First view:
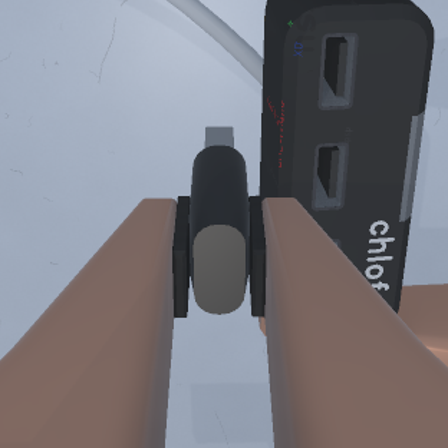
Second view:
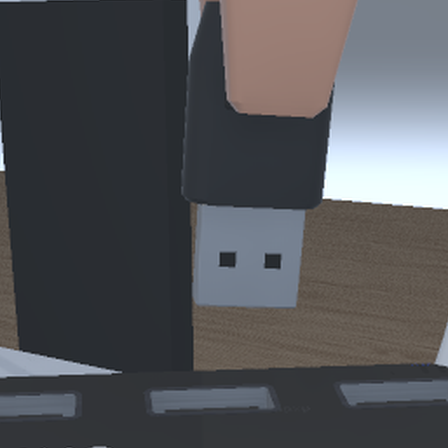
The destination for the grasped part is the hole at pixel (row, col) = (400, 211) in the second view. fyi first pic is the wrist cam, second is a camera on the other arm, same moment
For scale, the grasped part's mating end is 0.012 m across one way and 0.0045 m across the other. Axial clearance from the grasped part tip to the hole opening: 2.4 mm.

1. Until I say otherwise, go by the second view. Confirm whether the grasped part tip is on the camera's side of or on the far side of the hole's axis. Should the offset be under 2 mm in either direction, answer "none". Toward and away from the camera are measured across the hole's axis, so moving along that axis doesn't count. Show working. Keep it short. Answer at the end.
The second view: tip at x=243, y=302, hole at x=211, y=400
The first view: tip at x=219, y=159, hole at x=330, y=177
Let g be the gap along the axis, d the offset away from the second view's camera, and s the offset to the right in the second view
s ≈ 3.1 mm
In the second view it looks 11.7 mm out along the axis: 0.88 g + 0.47 d - 0.01 s = 11.7
In the first view it looks -15.0 mm across the axis (right is positive): -0.82 d + 0.57 s = -15.0
Solving: g = 2.4 mm, d = 20.4 mm
=> Far side

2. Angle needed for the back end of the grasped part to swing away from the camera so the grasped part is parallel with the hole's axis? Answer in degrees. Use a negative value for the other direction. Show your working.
If it were straight, the grasped part would be seen about 68° from end-on
It's seen about 75° from end-on
Its back end leans 75 - 68 = 7° away from the camera, so its tip points towards the camera
=> -7

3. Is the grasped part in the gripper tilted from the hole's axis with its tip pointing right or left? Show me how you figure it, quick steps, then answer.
Tip at x=243, y=302
20 mm back along its center line: x=257, y=131
If it were straight, that would be at x=250, y=134
The difference has a component of 7.2 px right
At about 8.96 px/mm, that's 7.2 / 8.96 = 0.8 mm
Its back end leans asin(0.8 / 20) = 2° that way, so its tip points left
=> Left
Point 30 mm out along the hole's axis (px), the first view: x=381, y=281
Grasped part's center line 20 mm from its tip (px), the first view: x=219, y=218
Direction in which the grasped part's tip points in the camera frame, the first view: [-0.04, -0.39, 0.92]
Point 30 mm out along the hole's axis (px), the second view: x=219, y=98
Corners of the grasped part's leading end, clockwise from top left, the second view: x=191, y=296, x=289, y=299, x=296, y=309, x=195, y=306
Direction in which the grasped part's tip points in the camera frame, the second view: [-0.07, 0.94, 0.32]
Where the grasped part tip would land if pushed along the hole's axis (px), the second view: x=242, y=320
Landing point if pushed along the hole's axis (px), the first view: x=217, y=152
